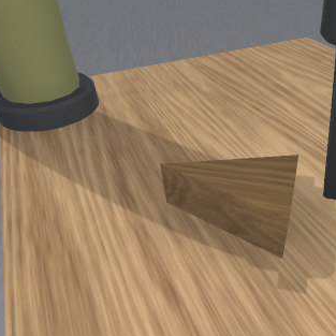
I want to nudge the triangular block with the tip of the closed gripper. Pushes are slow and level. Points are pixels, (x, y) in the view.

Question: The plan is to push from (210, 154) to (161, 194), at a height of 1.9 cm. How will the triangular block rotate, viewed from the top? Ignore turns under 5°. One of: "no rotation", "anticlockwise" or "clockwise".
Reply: anticlockwise
